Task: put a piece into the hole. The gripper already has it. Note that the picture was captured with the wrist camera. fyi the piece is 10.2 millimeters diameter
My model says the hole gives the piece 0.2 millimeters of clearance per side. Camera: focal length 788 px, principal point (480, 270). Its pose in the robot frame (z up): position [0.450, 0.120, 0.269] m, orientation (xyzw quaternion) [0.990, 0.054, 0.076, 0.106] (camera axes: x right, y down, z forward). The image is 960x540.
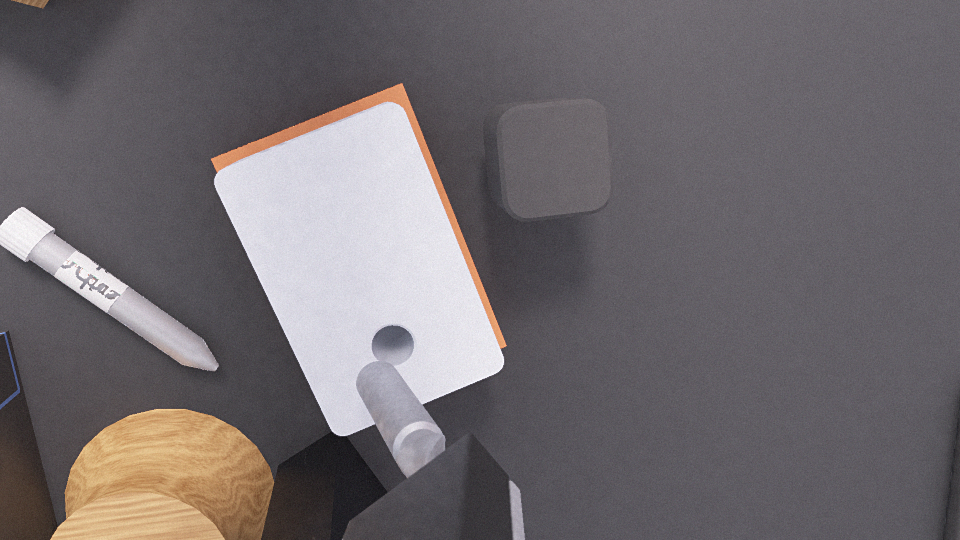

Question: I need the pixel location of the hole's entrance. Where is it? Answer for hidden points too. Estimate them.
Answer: (392, 346)
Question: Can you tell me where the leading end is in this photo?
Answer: (376, 380)
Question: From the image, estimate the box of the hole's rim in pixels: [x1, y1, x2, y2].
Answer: [371, 326, 414, 366]
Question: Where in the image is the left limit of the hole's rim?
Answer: (371, 348)
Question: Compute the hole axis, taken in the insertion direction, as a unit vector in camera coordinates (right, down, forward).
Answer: [-0.14, -0.22, 0.97]
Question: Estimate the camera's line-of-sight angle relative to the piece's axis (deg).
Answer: 24°
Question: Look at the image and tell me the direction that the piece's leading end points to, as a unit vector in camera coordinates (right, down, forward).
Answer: [-0.33, -0.21, 0.92]
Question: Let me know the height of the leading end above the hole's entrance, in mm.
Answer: 11.7 mm
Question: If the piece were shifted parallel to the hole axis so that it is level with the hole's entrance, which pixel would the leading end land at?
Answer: (376, 363)
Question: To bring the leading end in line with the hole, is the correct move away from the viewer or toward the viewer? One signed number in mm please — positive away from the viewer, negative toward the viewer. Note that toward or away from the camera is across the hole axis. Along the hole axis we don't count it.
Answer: -4.1
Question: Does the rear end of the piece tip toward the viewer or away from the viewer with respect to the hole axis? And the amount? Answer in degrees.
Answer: away, 1°
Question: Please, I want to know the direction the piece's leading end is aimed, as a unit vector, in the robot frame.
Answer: [-0.20, -0.02, -0.98]
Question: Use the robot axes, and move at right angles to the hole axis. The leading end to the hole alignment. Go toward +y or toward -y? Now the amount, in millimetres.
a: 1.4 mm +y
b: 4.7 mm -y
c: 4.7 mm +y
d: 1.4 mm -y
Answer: c
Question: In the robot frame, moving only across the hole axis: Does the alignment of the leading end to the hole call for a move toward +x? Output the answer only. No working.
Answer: yes
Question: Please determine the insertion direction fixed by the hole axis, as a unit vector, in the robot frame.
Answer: [0.00, 0.00, -1.00]
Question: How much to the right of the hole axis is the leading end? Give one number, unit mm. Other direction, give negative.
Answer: -4.4
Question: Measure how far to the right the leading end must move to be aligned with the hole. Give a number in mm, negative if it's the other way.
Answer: 4.4
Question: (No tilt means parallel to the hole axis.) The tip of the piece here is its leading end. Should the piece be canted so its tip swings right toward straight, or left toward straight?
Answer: Right
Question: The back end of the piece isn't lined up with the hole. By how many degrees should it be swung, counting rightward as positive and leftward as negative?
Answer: -11°
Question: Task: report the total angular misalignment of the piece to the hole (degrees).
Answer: 11°
